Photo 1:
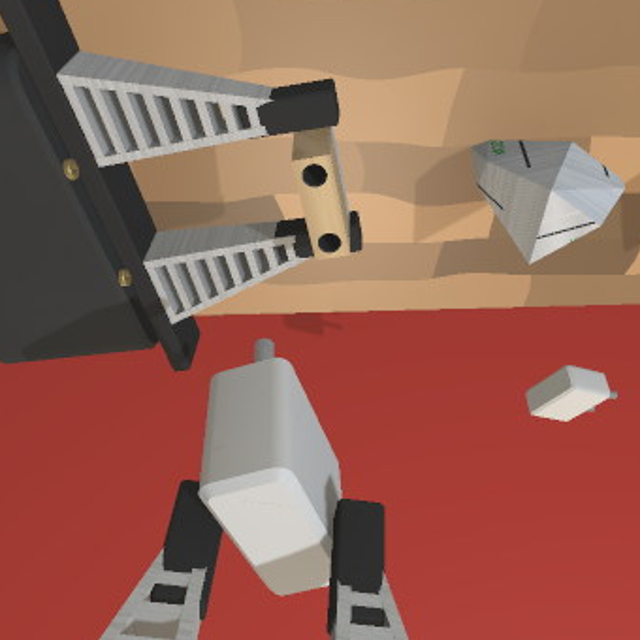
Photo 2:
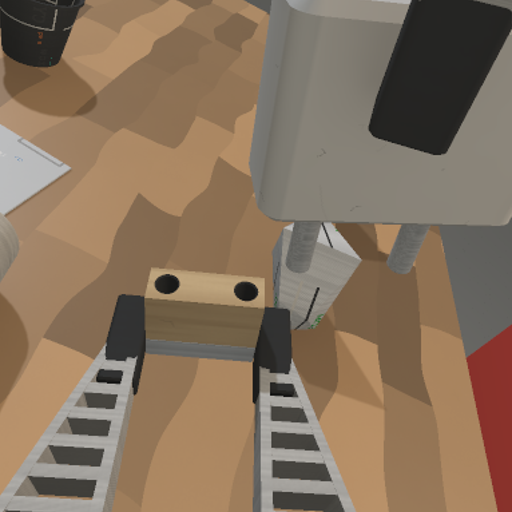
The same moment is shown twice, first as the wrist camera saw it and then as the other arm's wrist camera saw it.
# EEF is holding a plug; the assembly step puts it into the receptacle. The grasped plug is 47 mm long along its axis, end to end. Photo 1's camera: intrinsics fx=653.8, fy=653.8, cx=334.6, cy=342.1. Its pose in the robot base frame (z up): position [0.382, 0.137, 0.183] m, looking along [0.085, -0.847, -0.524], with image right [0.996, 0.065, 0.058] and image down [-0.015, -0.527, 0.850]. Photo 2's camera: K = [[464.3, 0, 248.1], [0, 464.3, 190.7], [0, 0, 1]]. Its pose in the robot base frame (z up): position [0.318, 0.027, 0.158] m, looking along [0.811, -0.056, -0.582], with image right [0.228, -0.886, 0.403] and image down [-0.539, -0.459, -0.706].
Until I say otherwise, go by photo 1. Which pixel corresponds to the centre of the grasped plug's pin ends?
(278, 372)
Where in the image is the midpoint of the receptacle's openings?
(322, 210)
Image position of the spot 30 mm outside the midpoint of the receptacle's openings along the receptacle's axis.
(320, 284)
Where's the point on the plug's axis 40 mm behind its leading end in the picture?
(279, 514)
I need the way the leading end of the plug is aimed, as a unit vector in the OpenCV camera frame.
[-0.07, -0.65, 0.75]
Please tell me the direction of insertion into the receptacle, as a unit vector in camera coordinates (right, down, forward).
[0.00, -0.67, 0.74]
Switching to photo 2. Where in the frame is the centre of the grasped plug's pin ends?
(348, 266)
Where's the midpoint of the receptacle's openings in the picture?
(206, 287)
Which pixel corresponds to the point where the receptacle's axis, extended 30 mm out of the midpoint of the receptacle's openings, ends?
(216, 192)
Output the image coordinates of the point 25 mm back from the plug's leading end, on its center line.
(389, 146)
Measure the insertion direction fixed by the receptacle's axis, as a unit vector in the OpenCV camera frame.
[-0.12, 0.77, 0.63]
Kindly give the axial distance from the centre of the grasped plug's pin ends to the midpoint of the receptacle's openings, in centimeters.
2.85 cm
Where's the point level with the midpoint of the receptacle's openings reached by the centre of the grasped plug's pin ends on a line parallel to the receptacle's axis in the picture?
(314, 352)
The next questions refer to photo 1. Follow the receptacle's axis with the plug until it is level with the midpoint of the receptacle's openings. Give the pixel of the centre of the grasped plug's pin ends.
(285, 298)
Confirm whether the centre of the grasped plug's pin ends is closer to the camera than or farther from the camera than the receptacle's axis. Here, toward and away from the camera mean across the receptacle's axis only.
farther
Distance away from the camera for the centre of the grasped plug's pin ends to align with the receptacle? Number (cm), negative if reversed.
-2.80
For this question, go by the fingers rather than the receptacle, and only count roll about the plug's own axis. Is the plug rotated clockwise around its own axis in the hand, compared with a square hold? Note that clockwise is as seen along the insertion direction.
no
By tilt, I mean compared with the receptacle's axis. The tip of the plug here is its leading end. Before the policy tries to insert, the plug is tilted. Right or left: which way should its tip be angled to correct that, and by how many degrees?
Right, 4 degrees
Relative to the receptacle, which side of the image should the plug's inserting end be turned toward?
Right
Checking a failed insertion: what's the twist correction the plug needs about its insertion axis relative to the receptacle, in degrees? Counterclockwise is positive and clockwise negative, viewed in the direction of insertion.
-6°
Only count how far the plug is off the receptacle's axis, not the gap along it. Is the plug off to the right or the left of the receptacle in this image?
The left
